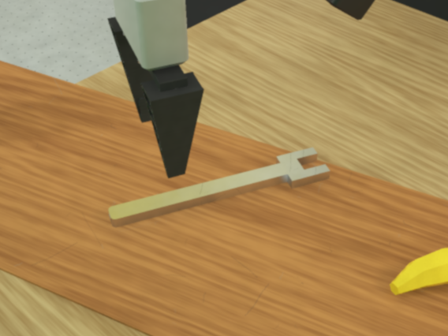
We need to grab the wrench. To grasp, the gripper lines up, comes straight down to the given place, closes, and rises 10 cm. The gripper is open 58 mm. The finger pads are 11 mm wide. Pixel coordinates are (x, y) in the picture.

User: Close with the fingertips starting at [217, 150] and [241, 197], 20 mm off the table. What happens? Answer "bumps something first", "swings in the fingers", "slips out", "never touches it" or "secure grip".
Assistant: never touches it
